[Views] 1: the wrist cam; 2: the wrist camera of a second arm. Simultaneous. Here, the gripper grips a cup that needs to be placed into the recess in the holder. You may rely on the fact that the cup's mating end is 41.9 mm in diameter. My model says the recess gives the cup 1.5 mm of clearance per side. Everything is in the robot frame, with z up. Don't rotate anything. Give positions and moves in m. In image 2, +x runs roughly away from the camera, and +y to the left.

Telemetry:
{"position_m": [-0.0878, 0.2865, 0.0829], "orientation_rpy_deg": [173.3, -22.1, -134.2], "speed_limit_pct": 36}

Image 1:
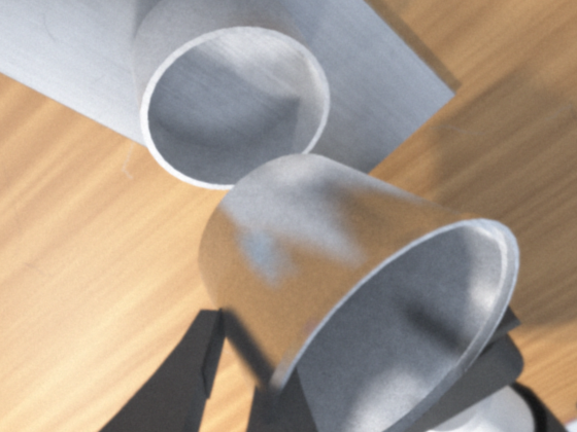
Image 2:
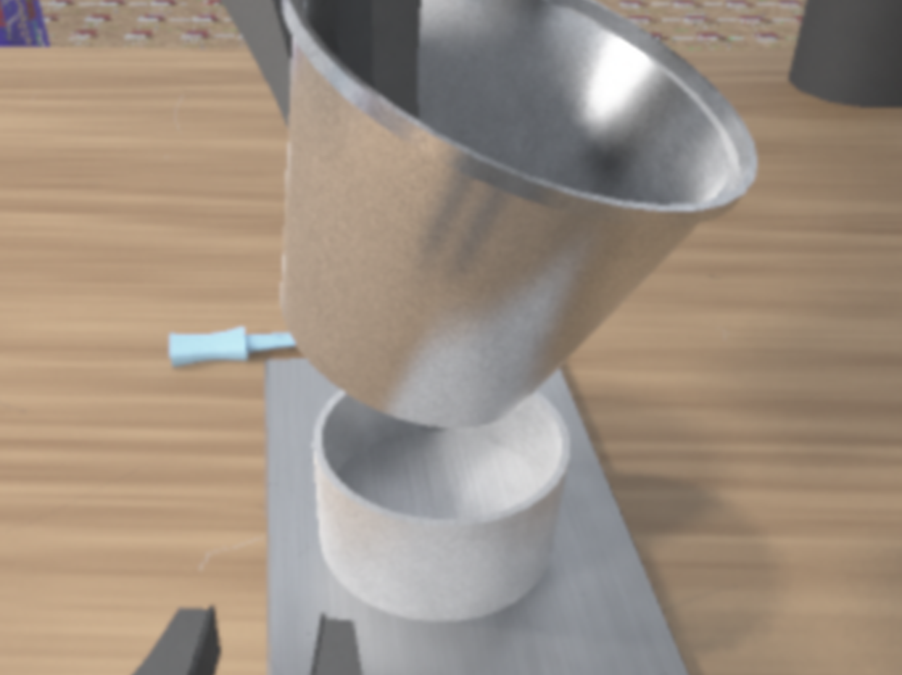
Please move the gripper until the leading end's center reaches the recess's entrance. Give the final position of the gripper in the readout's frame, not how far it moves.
[-0.0776, 0.2793, 0.0523]
